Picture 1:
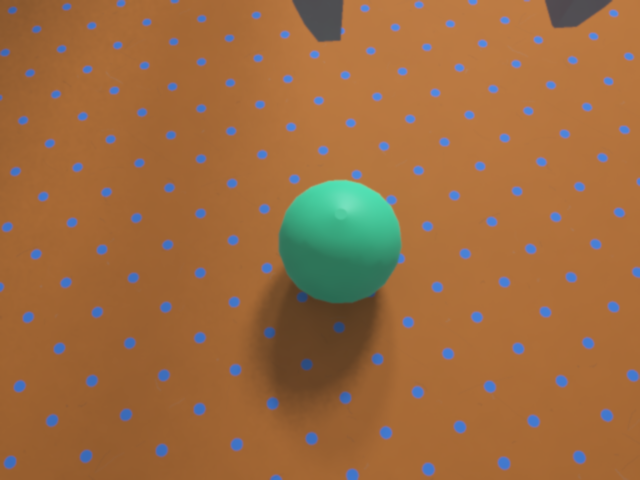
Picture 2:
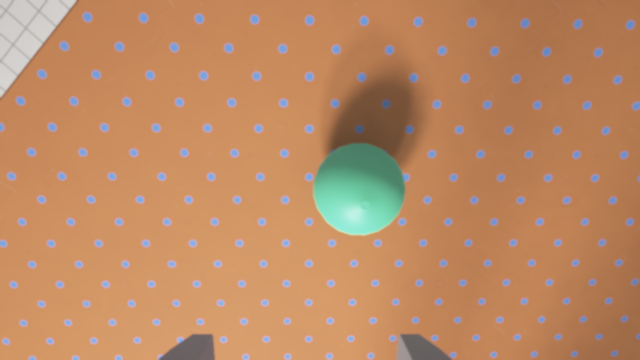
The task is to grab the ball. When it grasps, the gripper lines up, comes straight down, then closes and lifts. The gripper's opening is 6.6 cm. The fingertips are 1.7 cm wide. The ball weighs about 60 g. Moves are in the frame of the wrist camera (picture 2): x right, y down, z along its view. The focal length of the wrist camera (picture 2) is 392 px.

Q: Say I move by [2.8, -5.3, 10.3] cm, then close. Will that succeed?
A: Yes

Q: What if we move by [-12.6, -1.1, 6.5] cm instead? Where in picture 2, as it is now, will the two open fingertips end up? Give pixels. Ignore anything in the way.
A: [7, 276] and [135, 276]

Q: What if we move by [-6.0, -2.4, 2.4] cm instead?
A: [86, 270] and [244, 271]

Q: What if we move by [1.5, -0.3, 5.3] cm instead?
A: [274, 298] and [406, 298]
